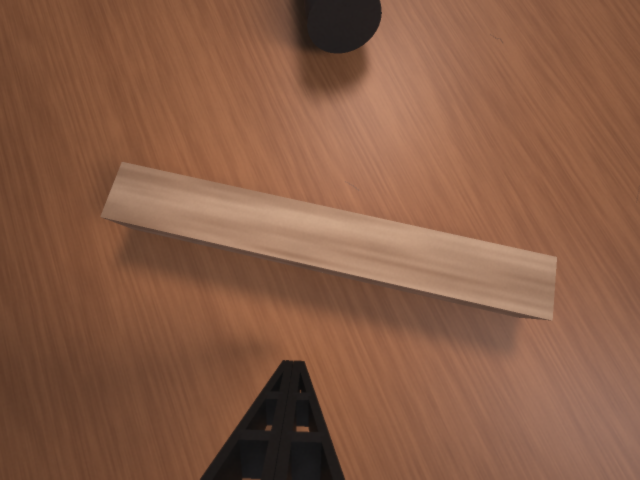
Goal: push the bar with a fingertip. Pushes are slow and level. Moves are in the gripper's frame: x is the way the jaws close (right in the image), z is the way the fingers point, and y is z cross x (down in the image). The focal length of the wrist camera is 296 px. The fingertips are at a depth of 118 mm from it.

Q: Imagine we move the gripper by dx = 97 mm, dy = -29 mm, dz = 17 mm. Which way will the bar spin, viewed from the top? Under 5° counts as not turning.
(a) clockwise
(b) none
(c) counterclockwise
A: c

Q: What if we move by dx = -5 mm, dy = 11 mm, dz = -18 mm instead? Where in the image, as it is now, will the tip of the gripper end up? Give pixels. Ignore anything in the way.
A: (273, 428)
